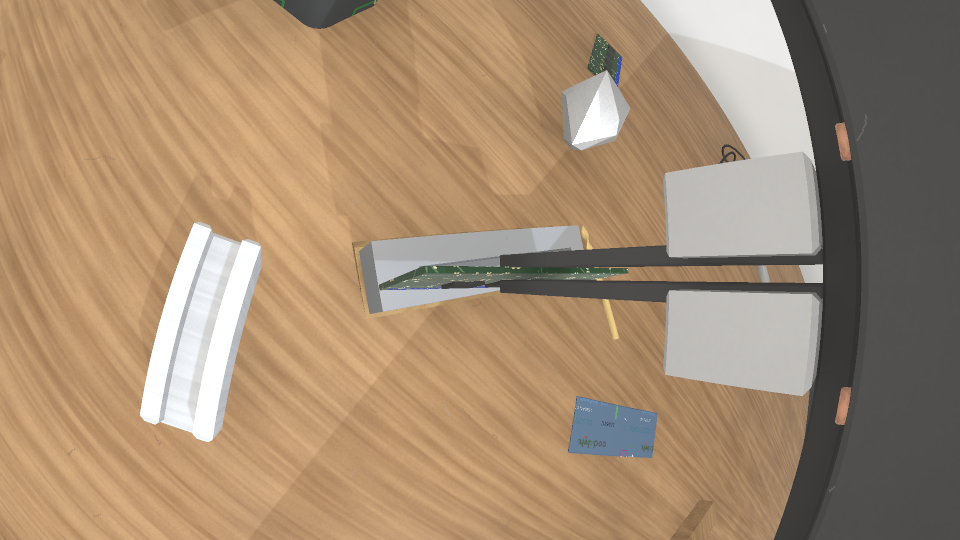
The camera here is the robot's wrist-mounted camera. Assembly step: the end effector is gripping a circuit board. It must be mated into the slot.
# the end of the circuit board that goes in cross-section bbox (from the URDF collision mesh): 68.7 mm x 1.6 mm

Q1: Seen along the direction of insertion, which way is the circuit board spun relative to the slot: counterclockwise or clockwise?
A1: It's spun clockwise.

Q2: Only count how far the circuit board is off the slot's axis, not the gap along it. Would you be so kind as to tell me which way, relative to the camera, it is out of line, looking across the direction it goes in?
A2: Toward the camera

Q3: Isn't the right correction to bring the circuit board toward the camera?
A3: No

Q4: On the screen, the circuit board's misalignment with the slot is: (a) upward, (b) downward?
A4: (b) downward

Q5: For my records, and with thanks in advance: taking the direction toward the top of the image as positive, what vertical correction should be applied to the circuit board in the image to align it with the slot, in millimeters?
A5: +6.3 mm
